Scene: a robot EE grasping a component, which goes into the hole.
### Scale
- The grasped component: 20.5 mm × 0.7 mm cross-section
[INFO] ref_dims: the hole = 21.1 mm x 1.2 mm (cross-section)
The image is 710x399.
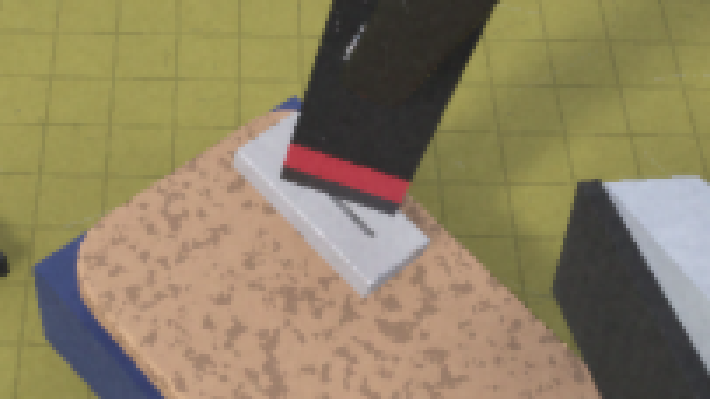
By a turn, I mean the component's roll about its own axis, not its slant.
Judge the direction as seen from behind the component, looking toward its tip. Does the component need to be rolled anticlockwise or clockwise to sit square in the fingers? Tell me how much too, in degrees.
0°
